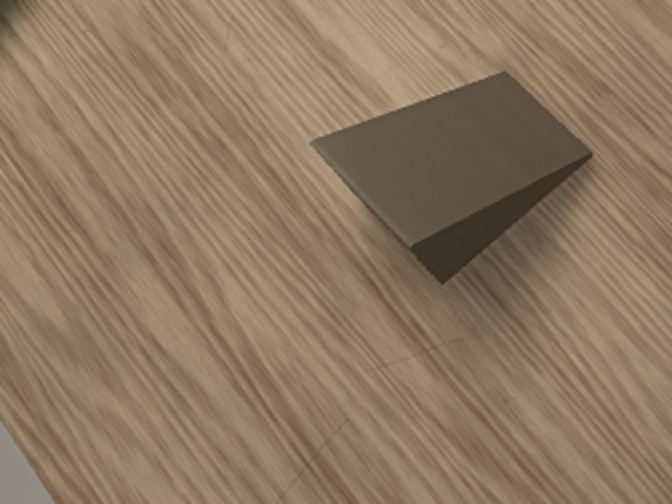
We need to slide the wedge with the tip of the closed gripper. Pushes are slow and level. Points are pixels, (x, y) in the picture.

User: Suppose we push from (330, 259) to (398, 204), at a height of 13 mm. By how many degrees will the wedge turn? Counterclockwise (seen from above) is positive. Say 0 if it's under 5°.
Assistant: 0
